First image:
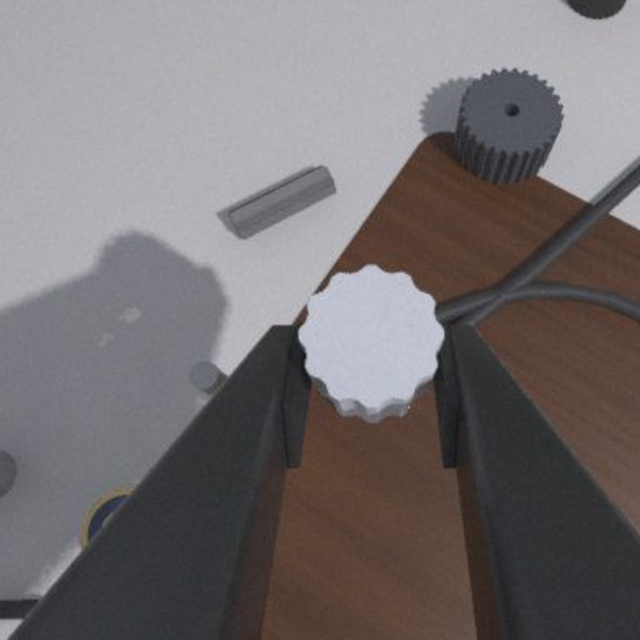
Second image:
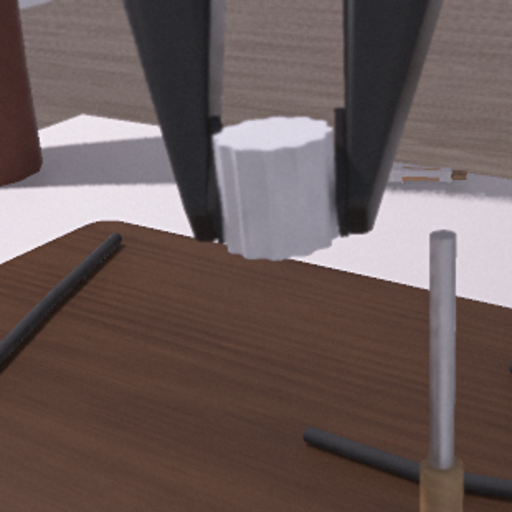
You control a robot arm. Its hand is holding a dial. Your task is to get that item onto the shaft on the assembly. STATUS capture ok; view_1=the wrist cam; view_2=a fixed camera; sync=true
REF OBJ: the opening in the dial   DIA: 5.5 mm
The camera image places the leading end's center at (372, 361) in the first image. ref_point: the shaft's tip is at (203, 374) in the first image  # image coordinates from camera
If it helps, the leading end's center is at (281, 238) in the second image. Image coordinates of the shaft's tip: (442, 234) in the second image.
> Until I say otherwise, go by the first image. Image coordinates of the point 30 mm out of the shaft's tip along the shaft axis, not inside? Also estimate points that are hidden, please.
(147, 333)
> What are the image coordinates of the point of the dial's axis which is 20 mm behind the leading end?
(371, 334)
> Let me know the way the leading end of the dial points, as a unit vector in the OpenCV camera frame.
[0.00, 0.35, 0.94]
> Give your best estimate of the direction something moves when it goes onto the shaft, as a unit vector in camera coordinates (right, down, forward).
[0.01, 0.36, 0.93]
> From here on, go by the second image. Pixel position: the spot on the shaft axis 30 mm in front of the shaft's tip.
(443, 76)
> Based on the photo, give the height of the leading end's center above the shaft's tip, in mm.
1.3 mm
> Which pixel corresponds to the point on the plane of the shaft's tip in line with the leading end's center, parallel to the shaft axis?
(281, 245)
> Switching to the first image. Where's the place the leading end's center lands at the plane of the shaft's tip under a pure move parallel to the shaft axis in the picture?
(372, 362)
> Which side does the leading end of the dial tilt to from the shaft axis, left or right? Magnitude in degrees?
left, 1°
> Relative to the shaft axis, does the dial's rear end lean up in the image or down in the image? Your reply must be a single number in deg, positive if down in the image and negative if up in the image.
1
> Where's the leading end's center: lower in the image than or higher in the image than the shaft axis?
higher
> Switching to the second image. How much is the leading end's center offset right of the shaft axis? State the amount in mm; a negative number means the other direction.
-30.9
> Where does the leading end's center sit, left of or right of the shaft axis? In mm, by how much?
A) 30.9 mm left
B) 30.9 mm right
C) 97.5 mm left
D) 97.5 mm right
A
